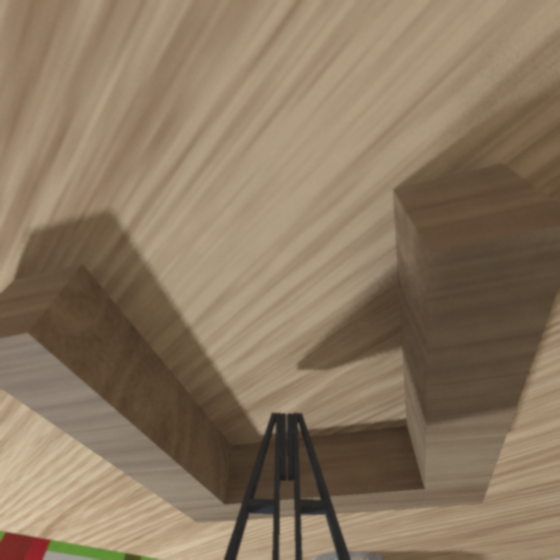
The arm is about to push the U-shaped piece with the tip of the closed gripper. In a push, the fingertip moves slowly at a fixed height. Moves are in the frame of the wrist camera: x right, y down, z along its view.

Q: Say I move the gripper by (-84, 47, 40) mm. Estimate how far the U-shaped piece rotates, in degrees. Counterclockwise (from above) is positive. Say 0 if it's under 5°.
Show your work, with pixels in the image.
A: The push goes from (286, 415) to (118, 475).
In the image, it goes mostly left.
The center of mass is at (299, 430). Projected to the push's height, it's at (300, 435).
The push's line passes above the center of mass.
Pushing left, above the center of mass, turns it counterclockwise.
Answer: 11
